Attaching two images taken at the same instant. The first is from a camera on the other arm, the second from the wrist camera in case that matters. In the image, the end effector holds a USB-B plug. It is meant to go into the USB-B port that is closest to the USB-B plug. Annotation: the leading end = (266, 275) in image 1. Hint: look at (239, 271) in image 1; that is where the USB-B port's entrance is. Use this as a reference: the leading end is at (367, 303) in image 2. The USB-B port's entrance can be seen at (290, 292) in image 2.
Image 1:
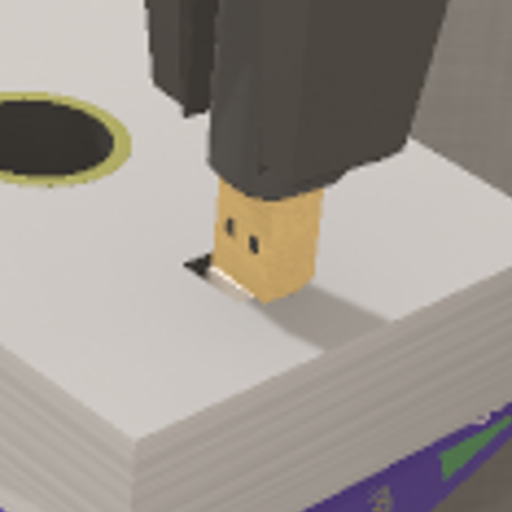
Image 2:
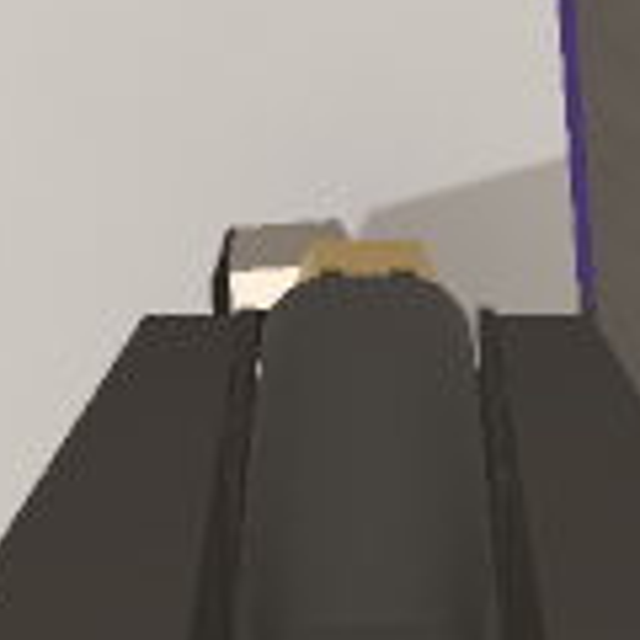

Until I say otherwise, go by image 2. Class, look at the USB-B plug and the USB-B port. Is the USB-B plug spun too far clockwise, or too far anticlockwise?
clockwise
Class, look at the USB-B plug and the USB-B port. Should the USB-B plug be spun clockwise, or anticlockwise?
anticlockwise
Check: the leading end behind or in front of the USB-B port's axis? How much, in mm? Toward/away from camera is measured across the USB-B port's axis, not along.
In front, 0.2 mm
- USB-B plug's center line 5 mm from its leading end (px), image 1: (271, 232)
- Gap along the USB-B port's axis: 1.8 mm
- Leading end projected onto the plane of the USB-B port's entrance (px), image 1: (265, 291)
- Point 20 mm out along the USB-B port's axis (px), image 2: (279, 444)
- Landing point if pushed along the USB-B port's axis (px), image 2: (367, 291)
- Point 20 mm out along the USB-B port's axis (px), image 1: (255, 92)
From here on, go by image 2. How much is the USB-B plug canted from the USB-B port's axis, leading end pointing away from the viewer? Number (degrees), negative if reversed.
0
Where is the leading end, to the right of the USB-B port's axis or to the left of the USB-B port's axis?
Right
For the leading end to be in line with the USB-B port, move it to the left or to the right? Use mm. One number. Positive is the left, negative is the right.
4.1
